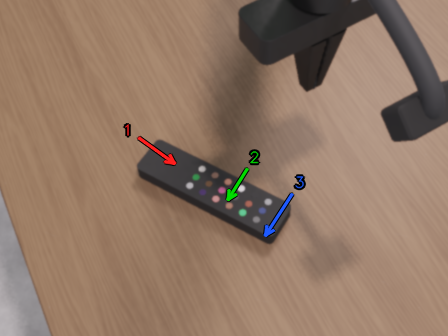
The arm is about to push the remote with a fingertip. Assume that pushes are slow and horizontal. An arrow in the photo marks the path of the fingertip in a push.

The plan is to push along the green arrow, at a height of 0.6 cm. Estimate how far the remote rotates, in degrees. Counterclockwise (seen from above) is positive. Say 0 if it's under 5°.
-21
